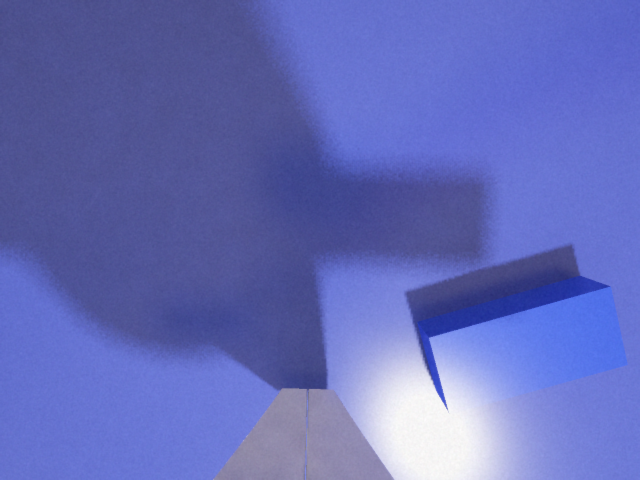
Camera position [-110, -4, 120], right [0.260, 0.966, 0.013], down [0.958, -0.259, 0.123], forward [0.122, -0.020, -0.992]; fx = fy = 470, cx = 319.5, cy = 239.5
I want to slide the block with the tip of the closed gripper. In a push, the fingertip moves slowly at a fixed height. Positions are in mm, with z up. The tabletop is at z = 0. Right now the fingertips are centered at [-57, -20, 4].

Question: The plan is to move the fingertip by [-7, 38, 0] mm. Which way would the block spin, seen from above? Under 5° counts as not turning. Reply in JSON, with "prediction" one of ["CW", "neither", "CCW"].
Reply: {"prediction": "CW"}

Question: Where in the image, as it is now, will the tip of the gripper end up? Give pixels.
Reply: [441, 335]

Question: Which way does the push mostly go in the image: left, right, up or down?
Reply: right

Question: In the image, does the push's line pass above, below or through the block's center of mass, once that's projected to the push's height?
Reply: Above it

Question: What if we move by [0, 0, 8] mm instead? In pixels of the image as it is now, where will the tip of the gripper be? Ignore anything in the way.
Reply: [307, 412]
